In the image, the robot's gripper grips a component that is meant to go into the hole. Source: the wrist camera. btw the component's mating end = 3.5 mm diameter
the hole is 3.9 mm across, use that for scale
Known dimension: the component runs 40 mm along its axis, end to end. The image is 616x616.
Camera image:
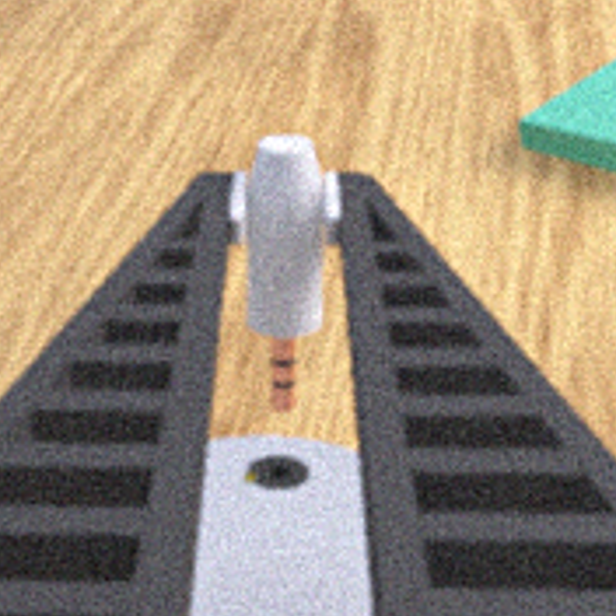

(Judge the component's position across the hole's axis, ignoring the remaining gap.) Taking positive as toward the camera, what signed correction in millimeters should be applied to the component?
-7.4 mm
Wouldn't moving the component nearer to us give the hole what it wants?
No
